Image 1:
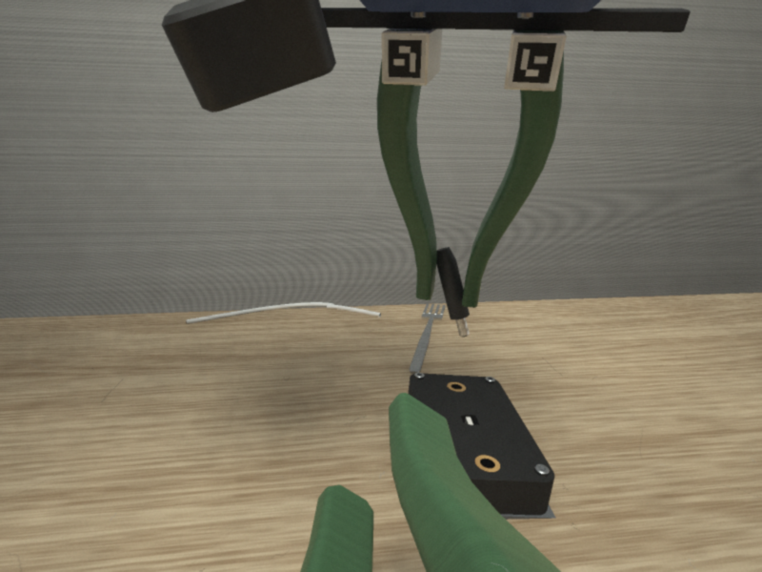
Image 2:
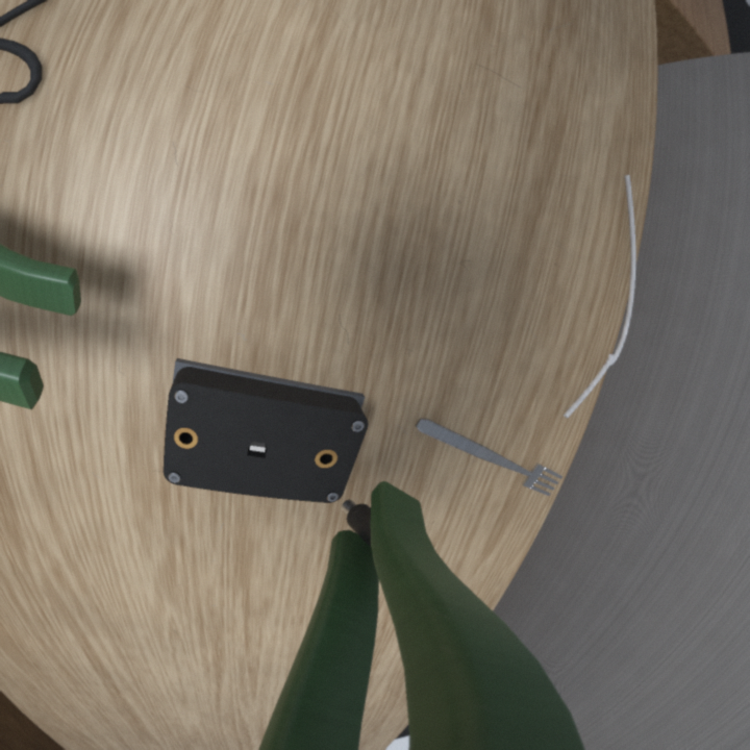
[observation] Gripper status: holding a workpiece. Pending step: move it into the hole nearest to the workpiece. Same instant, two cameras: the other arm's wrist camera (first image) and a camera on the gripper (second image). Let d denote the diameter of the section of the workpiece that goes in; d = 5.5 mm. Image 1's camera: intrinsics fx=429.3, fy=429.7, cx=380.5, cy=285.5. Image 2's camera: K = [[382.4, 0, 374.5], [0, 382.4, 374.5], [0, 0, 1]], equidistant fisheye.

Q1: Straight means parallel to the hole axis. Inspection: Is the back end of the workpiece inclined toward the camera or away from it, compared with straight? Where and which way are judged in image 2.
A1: The back end is inclined 15° toward the camera.
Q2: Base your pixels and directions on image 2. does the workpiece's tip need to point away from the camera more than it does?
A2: no
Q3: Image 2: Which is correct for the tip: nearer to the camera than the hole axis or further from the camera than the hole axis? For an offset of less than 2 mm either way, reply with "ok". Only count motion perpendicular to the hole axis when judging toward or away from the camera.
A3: Further
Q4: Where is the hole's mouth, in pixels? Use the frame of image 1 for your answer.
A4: (456, 386)
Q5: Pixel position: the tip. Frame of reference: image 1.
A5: (464, 335)
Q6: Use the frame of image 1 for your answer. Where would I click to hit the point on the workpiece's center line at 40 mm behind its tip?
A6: (446, 264)
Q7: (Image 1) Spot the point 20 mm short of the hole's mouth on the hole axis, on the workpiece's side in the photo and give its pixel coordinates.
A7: (461, 353)
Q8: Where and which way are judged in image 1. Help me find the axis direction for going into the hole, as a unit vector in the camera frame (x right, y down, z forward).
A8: [-0.08, 0.96, 0.27]
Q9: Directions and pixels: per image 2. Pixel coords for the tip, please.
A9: (347, 505)
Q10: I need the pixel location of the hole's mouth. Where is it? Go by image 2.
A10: (326, 458)
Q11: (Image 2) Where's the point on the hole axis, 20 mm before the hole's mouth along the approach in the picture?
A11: (335, 487)
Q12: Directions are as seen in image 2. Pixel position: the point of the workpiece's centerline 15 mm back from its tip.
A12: (364, 520)
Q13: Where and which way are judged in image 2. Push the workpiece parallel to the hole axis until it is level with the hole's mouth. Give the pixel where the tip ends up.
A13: (332, 461)
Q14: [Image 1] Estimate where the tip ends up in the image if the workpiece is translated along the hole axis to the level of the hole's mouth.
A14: (457, 384)
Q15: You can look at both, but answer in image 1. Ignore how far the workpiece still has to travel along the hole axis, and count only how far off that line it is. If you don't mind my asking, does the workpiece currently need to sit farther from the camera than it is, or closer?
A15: closer
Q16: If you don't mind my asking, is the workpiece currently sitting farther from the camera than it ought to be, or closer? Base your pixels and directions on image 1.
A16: farther
